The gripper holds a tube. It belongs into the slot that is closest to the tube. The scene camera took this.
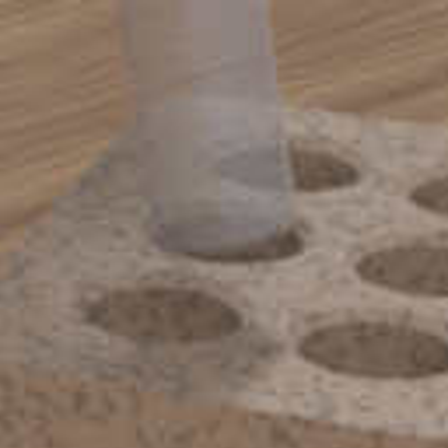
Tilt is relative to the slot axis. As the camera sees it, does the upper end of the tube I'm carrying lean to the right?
No
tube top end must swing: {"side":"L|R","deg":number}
{"side":"R","deg":14}
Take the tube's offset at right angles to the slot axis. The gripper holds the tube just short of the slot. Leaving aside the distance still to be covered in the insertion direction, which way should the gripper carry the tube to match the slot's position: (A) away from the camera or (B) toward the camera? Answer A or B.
A
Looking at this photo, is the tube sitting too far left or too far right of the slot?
It's sitting too far right.
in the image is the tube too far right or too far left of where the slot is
too far right
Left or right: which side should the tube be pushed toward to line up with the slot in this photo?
left
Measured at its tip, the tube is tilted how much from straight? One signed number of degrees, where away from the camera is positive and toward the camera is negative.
-4°
